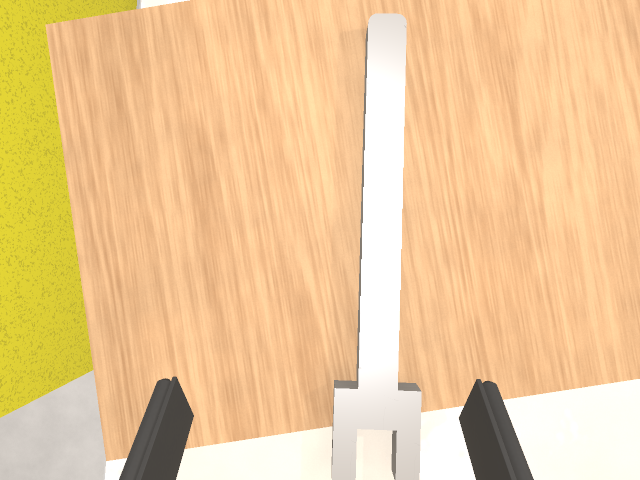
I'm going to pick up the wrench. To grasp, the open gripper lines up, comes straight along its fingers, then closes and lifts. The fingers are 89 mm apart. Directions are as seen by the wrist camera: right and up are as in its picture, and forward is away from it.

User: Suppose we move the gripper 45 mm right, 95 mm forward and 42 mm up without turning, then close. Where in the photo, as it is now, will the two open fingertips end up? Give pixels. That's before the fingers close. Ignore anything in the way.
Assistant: [324, 254] and [479, 254]

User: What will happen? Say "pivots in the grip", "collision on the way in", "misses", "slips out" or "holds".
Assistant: holds

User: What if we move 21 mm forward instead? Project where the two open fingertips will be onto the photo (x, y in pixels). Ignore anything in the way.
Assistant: [206, 373] and [444, 375]

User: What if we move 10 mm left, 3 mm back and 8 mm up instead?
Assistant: [151, 375] and [440, 377]
